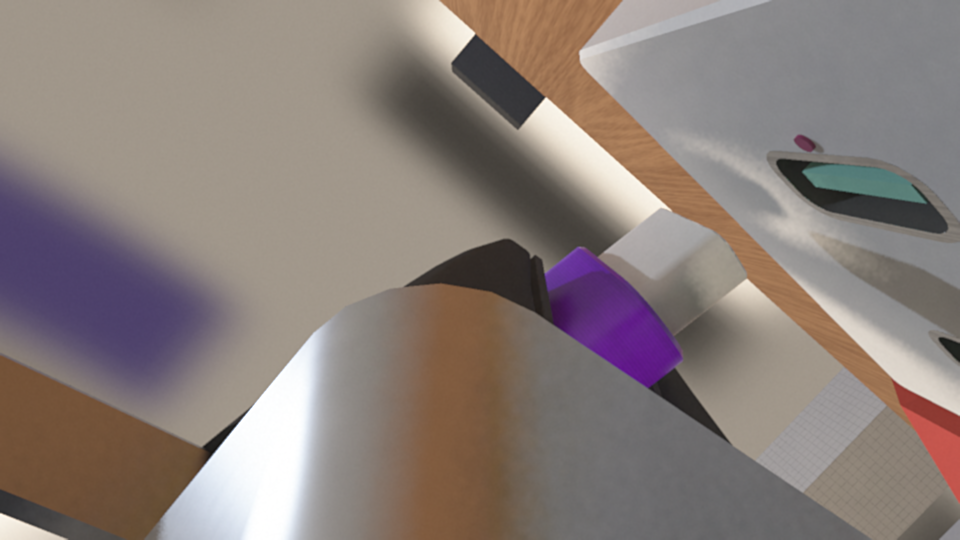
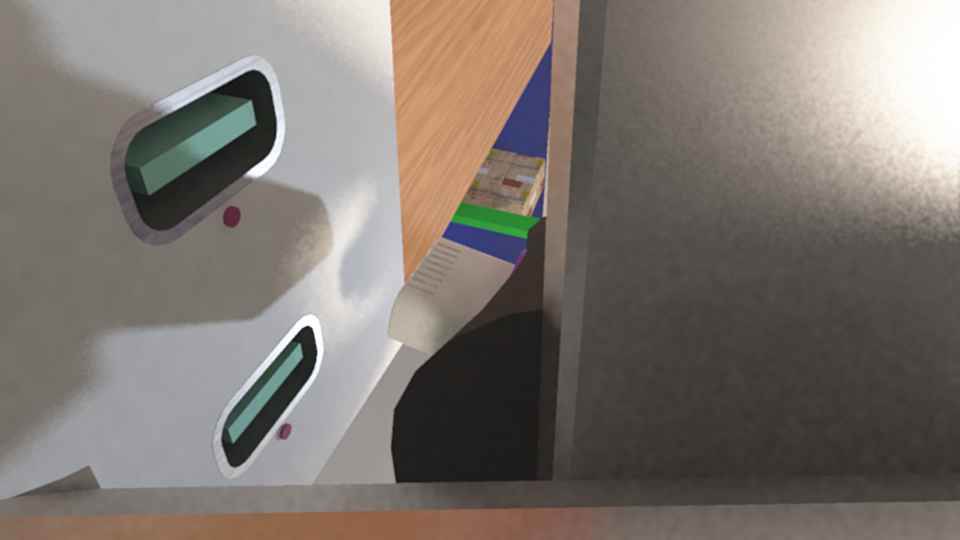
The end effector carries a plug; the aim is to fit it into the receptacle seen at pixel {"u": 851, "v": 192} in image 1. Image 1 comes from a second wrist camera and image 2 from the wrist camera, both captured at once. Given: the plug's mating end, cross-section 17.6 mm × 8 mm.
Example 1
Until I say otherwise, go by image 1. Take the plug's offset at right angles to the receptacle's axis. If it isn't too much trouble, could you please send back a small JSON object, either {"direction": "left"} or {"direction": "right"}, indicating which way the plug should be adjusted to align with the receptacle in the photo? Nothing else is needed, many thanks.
{"direction": "right"}
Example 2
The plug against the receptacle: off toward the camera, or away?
away
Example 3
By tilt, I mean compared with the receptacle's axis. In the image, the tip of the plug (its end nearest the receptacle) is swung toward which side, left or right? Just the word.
right
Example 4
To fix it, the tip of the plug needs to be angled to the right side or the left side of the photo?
It needs to be angled to the left side.
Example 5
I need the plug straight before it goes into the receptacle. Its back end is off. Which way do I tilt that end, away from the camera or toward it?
Away from the camera.
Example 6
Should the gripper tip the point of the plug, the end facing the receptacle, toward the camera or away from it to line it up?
Toward the camera
